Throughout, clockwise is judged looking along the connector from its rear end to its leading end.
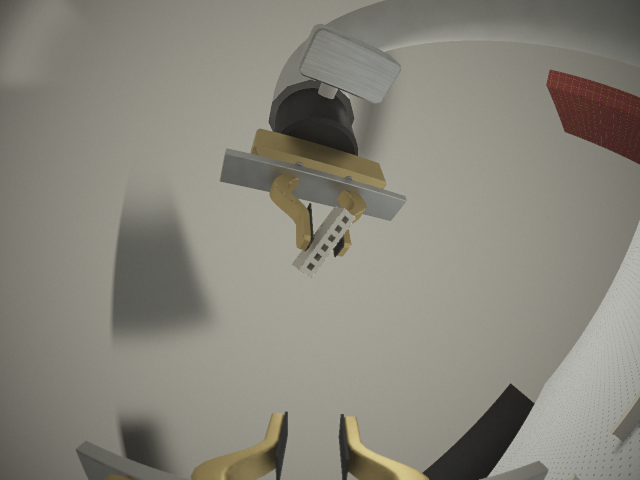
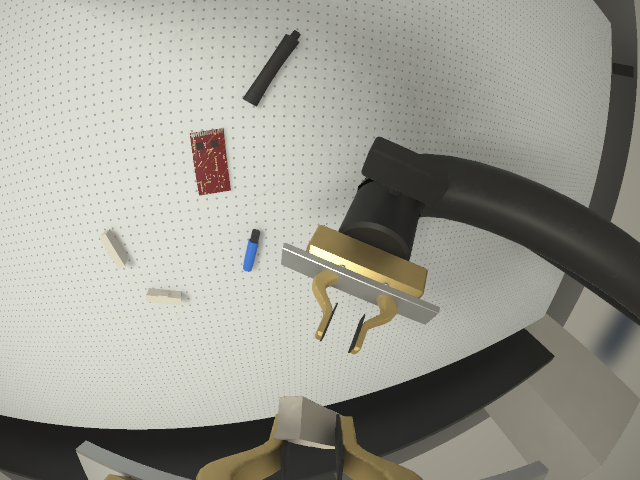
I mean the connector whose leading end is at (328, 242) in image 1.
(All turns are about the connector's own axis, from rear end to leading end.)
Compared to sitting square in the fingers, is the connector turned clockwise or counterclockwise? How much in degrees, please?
Counterclockwise, 26°
